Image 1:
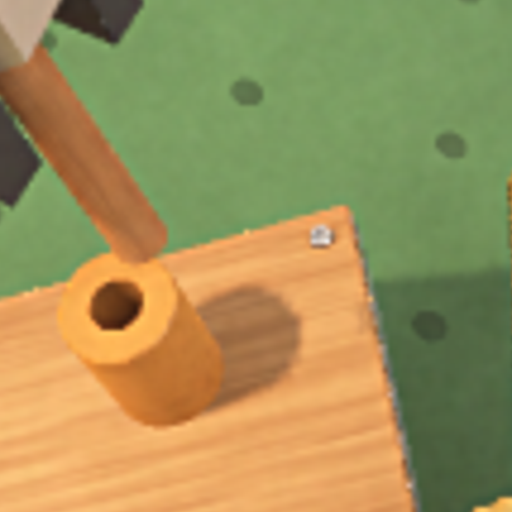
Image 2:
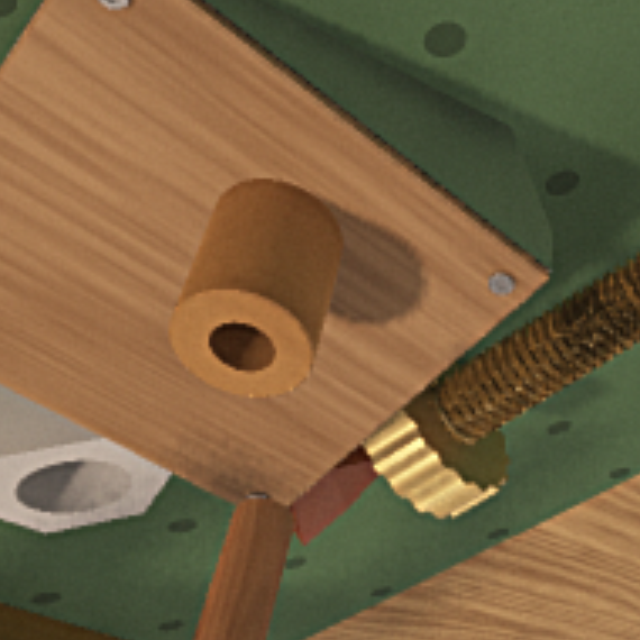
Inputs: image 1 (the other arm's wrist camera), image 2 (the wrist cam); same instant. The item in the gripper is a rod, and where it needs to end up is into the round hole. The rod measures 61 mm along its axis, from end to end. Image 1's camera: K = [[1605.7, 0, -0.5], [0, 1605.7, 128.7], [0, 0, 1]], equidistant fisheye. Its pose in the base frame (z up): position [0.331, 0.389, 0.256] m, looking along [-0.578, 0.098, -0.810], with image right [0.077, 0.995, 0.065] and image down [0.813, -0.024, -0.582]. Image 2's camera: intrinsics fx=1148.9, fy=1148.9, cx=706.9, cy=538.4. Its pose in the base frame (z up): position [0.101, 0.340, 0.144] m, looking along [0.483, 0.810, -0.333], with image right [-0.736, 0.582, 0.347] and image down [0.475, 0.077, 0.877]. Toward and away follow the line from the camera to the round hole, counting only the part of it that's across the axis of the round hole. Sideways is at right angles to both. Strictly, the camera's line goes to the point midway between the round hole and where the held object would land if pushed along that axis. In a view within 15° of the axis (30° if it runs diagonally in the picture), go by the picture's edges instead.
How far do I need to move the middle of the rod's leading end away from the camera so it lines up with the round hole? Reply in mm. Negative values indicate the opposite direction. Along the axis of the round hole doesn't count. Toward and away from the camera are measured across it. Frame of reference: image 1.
+8.2
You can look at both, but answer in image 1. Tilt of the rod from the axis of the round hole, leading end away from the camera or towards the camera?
Towards
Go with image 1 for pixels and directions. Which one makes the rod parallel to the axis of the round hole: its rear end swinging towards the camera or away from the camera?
Towards
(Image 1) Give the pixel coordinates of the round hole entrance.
(116, 304)
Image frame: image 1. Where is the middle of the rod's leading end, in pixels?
(141, 240)
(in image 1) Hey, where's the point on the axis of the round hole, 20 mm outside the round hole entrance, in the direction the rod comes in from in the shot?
(71, 245)
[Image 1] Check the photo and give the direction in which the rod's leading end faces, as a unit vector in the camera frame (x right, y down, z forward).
[0.44, 0.58, 0.69]
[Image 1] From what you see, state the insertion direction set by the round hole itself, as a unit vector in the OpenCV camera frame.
[0.38, 0.51, 0.77]
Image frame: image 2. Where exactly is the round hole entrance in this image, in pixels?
(242, 347)
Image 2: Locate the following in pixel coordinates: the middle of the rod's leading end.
(264, 519)
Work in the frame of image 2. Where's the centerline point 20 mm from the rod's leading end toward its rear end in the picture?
(233, 628)
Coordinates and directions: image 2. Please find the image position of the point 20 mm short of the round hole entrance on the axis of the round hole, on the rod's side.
(210, 448)
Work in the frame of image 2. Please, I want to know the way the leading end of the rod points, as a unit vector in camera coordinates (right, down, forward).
[-0.10, -0.67, 0.74]
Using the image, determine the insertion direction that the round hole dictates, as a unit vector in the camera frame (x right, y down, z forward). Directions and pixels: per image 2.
[-0.06, -0.75, 0.65]
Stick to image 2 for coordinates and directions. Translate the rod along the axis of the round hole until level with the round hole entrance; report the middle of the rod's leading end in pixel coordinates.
(294, 404)
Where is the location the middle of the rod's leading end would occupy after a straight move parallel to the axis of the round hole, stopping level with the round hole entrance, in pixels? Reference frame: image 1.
(187, 310)
